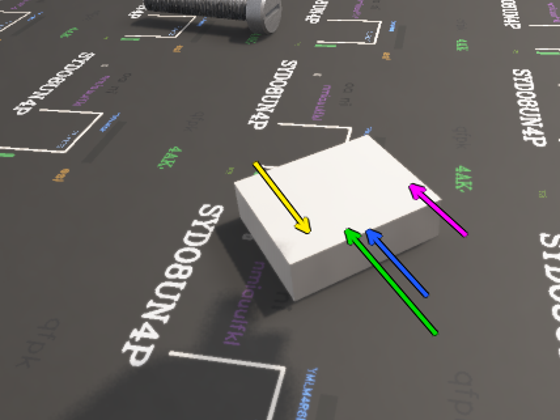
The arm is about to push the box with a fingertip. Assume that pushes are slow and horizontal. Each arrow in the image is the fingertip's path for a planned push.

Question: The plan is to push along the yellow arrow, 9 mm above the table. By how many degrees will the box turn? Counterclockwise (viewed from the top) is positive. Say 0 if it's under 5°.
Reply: 38
